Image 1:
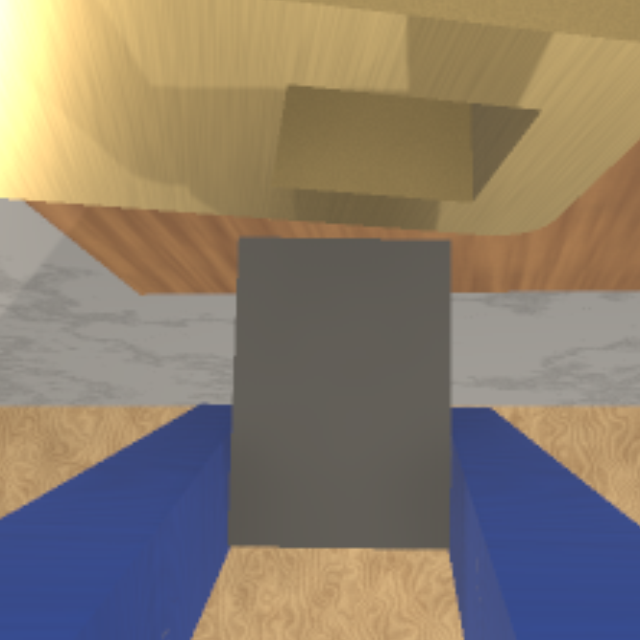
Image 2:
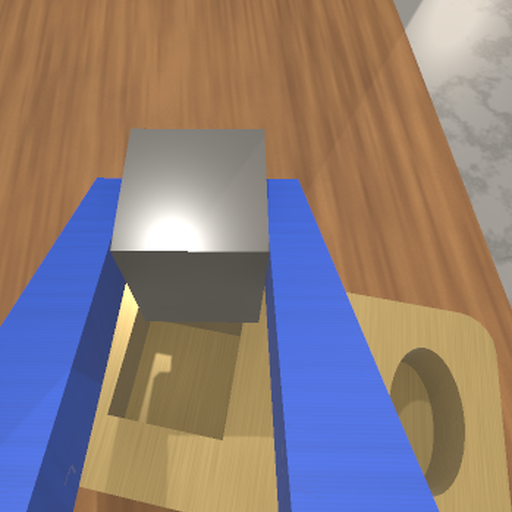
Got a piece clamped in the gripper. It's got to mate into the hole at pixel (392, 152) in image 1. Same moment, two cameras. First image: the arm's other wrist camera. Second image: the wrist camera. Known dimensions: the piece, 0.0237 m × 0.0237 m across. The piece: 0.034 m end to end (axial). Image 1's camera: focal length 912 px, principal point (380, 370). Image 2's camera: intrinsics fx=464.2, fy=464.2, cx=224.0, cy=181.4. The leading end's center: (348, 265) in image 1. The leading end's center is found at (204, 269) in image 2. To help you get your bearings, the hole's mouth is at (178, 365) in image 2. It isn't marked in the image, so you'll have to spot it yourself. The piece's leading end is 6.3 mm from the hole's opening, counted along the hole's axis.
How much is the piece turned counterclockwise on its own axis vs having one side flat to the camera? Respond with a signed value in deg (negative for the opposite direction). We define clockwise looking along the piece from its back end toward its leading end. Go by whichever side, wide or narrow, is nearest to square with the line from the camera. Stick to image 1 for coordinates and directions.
2
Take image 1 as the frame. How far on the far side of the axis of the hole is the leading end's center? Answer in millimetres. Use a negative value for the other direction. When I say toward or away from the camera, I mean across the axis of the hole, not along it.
19
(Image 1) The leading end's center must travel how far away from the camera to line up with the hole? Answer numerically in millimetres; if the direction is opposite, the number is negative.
-19
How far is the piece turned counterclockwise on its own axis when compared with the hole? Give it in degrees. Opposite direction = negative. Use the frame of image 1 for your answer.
10
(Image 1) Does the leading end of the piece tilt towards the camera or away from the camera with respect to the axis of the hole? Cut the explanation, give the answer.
Towards
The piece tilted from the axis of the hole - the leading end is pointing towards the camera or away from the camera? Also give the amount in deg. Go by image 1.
Towards, 3 degrees
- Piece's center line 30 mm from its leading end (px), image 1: (343, 508)
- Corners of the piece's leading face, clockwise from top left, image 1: (238, 236), (451, 239), (438, 287), (265, 285)
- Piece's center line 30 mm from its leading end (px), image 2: (195, 197)
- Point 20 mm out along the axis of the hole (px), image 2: (167, 345)
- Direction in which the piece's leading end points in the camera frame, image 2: [0.01, 0.56, 0.83]
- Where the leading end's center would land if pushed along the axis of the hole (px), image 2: (205, 278)
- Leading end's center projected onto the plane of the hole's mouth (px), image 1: (349, 216)
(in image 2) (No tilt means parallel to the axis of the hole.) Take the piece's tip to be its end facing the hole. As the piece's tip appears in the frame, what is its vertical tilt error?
Tip tilted down
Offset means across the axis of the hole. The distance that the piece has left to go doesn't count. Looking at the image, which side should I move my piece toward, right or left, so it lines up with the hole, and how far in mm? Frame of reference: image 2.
Left, 5 mm
